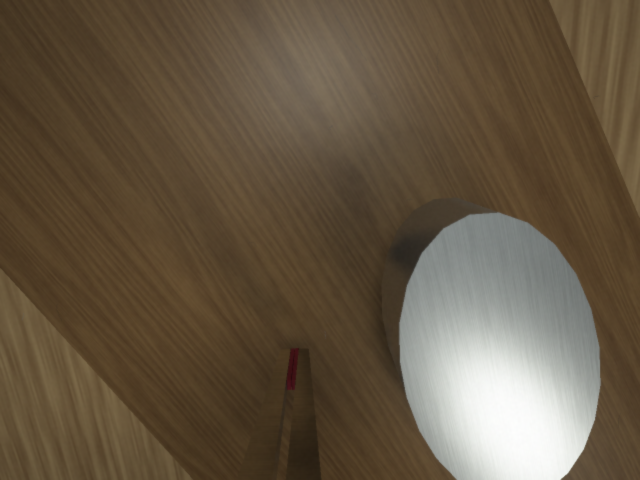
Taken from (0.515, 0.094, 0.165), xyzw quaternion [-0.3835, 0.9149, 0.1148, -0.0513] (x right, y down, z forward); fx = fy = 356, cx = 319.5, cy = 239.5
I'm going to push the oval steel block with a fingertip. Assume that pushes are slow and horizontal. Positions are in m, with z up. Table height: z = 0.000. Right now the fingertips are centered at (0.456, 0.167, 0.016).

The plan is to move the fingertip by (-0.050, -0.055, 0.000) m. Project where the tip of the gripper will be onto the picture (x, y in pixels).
(451, 346)

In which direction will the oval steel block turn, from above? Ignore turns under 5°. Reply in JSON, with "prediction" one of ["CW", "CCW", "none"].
{"prediction": "none"}
